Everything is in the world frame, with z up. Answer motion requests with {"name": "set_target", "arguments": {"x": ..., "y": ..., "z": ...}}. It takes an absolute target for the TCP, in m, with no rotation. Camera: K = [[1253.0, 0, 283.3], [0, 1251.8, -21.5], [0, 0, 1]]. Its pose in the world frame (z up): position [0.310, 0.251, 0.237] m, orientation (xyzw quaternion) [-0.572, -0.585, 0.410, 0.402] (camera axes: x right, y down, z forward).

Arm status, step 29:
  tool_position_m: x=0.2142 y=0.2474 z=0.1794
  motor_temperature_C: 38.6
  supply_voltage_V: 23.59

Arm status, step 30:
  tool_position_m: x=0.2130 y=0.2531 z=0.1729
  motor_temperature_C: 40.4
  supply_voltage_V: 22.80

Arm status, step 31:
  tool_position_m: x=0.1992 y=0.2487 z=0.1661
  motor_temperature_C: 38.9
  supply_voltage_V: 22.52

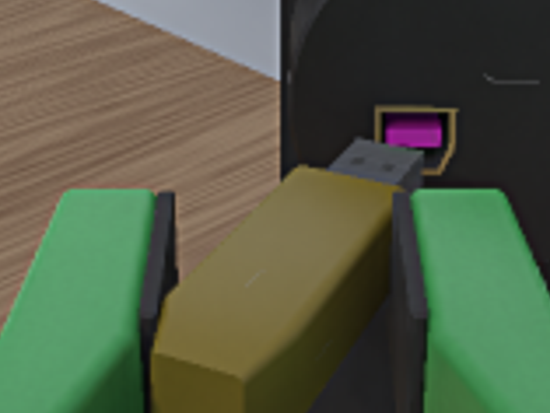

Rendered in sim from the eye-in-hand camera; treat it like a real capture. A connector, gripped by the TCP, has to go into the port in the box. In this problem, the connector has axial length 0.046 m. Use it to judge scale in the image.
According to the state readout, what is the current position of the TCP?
x=0.1992 y=0.2487 z=0.1661
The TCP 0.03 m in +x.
{"name": "set_target", "arguments": {"x": 0.2292, "y": 0.2487, "z": 0.1661}}
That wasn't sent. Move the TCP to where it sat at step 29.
{"name": "set_target", "arguments": {"x": 0.2142, "y": 0.2474, "z": 0.1794}}
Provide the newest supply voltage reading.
22.52 V
